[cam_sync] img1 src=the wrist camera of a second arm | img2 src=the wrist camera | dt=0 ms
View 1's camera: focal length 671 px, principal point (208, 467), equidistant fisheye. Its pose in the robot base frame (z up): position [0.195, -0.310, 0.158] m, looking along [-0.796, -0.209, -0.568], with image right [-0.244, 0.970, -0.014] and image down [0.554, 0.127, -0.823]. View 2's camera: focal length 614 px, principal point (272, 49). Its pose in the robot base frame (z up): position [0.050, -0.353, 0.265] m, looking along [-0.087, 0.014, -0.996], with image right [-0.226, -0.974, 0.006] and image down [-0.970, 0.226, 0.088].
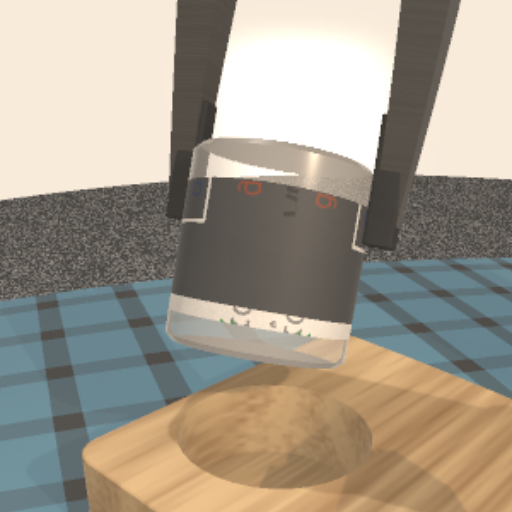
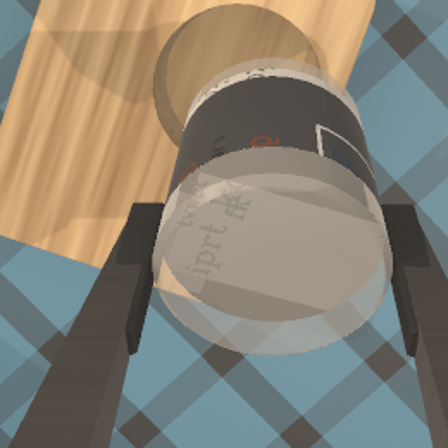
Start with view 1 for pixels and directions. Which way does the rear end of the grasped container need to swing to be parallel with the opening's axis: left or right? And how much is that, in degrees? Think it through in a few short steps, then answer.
Leading end at (254, 350)
50 mm back along its center line: (280, 192)
If it were straight, that would be at (256, 192)
The difference has a component of 24.1 px right
At about 3.41 px/mm, that's 24.1 / 3.41 = 7.1 mm
Its rear end leans asin(7.1 / 50) = 8° that way, so its leading end points left
Answer: left, 8 deg
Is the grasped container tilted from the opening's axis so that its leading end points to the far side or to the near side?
near side
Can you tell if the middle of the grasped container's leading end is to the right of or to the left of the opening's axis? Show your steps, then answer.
Leading end at (254, 350), opening at (274, 430)
Gap along the axis ≈ 19.7 mm
Pushed straight in, it lands at (253, 405)
Its miss has a component of 22.3 px left
Scale that way ≈ 3.16 px/mm
Offset = 22.3 / 3.16 = 7.1 mm
Answer: left
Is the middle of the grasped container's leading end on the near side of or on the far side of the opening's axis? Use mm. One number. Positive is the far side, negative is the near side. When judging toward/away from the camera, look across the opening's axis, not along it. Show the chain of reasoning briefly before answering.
Leading end at (254, 350), opening at (274, 430)
Gap along the axis ≈ 19.7 mm
Pushed straight in, it lands at (253, 405)
Its miss has a component of 24.3 px to the far side
Scale that way ≈ 1.6 px/mm
Offset = 24.3 / 1.6 = 15.2 mm
Answer: 15.2
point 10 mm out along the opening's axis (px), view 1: (275, 402)
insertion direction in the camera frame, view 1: [0.01, 0.82, 0.57]
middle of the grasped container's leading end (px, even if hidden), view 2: (273, 133)
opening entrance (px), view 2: (238, 89)
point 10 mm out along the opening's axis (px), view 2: (236, 93)
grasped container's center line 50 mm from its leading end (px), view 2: (272, 244)
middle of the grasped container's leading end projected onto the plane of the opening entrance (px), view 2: (273, 121)
